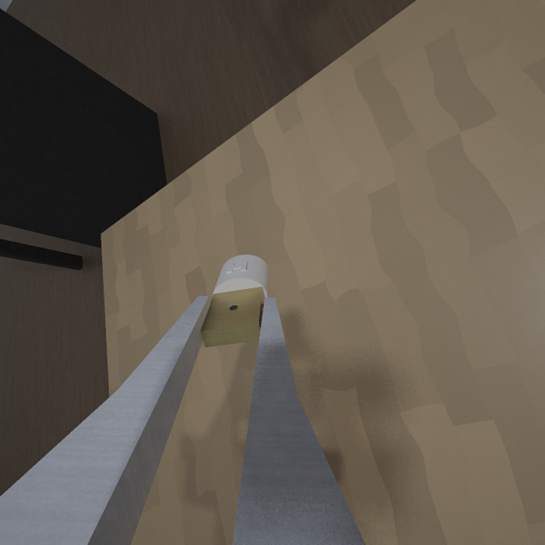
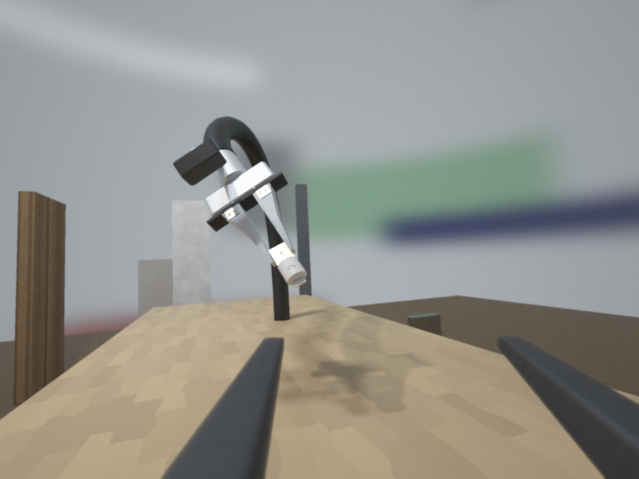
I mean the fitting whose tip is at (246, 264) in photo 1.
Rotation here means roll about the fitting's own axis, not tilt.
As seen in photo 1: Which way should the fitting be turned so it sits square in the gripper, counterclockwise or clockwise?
clockwise
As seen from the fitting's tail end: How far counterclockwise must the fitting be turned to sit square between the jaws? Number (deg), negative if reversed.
-11
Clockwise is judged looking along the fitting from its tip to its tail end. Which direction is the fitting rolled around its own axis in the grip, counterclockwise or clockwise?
clockwise
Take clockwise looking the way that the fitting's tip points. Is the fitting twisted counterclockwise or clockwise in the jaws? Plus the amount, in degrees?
counterclockwise, 11°
